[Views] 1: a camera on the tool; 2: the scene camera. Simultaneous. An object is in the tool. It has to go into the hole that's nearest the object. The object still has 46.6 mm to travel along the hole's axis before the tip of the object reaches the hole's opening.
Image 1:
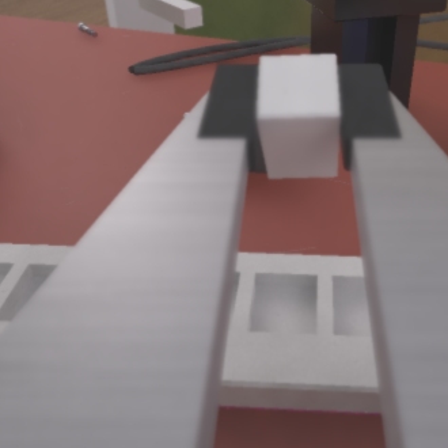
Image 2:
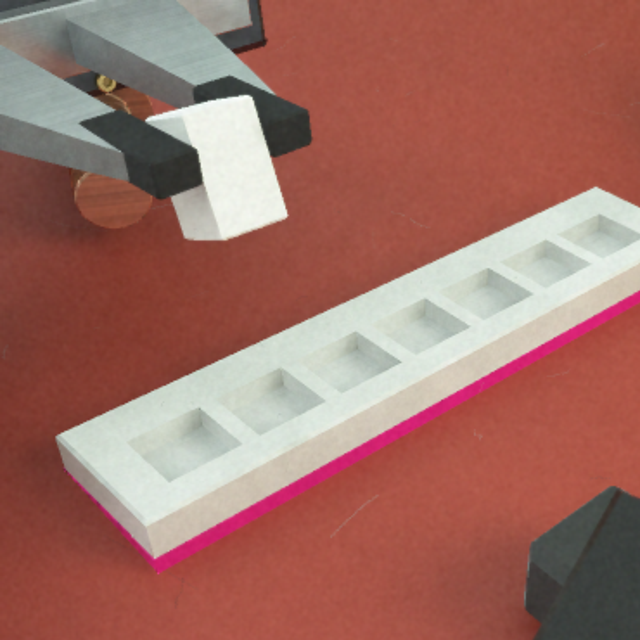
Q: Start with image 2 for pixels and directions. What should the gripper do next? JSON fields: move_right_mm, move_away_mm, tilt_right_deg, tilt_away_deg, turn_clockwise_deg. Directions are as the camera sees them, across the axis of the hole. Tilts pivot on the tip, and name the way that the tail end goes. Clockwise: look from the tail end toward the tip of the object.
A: {"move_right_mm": 1.1, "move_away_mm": 6.5, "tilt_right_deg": 8, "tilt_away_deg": -20, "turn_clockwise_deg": 2}
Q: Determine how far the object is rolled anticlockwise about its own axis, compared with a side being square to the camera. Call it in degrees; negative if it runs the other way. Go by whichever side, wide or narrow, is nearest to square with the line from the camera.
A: 28
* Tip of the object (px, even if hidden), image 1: (302,149)
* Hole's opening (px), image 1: (284,301)
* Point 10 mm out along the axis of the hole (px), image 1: (283,276)
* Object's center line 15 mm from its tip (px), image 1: (299,109)
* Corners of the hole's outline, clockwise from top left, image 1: (255,272), (317,274), (317,334), (246,331)
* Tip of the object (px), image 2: (237,229)
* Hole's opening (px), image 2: (270,400)
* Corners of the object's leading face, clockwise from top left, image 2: (189,239), (248,219), (284,219), (224,240)
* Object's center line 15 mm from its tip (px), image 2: (212,151)
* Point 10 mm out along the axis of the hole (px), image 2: (264,363)
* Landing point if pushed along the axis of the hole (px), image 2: (268,418)
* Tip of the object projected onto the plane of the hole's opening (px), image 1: (300,285)
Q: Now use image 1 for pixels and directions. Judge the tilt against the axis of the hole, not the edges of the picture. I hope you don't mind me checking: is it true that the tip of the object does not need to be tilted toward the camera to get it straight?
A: No
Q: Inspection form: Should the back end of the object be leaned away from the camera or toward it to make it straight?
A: The back end should be leaned 21° away from the camera.
